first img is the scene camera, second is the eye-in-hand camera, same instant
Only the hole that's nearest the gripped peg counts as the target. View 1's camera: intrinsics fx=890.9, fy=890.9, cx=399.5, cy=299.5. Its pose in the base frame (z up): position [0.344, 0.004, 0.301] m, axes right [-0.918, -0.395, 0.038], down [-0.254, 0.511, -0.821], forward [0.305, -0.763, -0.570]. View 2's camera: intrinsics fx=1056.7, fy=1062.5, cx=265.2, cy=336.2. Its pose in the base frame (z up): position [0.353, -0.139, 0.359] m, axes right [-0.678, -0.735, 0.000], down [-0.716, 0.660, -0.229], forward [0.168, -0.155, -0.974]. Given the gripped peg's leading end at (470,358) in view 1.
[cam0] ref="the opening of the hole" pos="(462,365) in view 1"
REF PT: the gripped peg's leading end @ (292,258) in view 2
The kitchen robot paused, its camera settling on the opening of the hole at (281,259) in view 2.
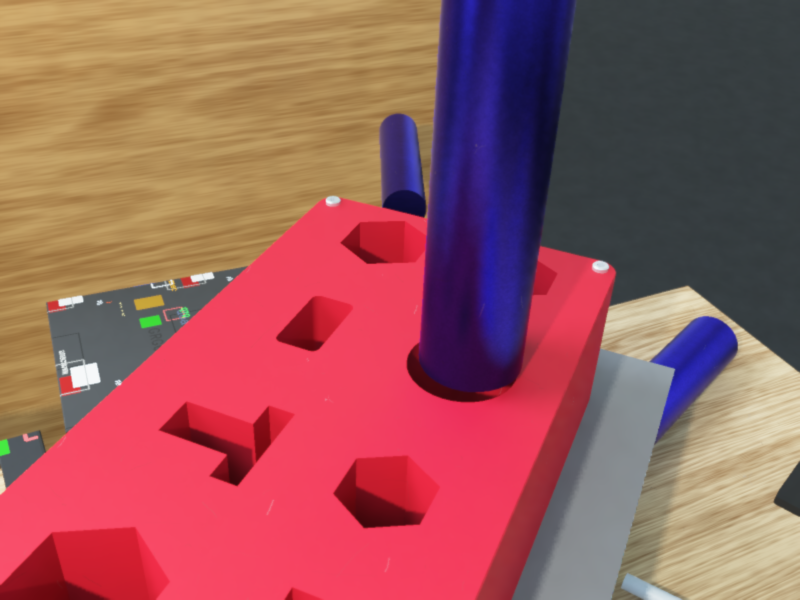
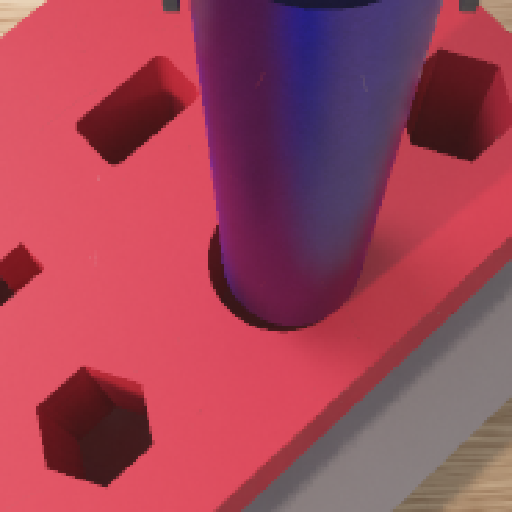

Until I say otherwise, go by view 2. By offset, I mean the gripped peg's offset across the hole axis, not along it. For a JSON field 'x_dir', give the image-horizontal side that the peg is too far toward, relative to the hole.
right
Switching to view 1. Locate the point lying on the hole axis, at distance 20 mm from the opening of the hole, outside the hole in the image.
(467,308)
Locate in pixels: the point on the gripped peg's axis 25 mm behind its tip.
(478,285)
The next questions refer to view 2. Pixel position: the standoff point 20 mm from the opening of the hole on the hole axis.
(283,228)
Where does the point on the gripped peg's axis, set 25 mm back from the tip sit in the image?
(295,218)
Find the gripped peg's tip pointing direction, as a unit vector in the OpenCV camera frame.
[0.00, 0.23, 0.97]
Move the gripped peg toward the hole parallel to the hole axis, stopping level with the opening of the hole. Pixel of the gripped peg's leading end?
(292,261)
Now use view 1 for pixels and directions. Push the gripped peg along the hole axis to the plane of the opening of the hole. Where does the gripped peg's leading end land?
(469,364)
